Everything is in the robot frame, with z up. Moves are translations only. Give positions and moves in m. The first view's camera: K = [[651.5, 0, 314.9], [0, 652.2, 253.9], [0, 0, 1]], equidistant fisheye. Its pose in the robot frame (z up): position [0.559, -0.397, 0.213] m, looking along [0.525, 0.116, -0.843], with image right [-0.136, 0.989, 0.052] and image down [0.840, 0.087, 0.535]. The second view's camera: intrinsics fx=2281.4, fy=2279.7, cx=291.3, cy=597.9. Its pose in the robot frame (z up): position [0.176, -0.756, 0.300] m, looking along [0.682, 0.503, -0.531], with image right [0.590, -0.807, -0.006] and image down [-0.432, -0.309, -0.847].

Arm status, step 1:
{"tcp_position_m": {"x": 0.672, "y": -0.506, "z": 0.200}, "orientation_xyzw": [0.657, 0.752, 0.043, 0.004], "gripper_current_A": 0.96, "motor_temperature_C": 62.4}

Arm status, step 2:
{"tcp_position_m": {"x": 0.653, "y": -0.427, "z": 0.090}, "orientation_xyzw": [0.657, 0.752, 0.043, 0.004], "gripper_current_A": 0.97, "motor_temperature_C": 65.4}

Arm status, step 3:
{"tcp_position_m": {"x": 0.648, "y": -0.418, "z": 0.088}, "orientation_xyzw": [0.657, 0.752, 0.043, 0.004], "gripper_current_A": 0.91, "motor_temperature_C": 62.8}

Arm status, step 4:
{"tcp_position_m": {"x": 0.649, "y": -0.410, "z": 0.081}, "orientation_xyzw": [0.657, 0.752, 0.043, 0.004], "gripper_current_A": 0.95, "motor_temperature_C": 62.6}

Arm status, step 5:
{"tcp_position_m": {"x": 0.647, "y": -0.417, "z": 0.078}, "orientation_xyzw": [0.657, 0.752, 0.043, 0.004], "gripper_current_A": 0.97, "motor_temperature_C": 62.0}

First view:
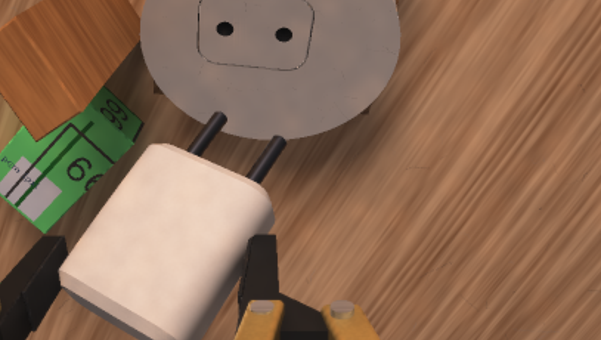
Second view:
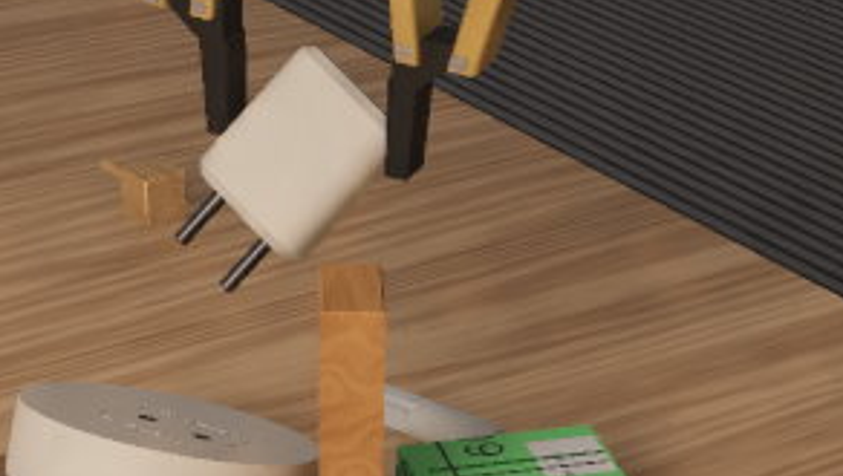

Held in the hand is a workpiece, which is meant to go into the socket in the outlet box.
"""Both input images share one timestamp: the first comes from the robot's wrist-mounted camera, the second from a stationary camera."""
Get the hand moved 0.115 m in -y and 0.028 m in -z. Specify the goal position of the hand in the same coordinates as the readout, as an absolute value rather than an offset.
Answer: {"x": 0.647, "y": -0.532, "z": 0.050}
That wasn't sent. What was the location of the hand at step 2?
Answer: {"x": 0.653, "y": -0.427, "z": 0.090}
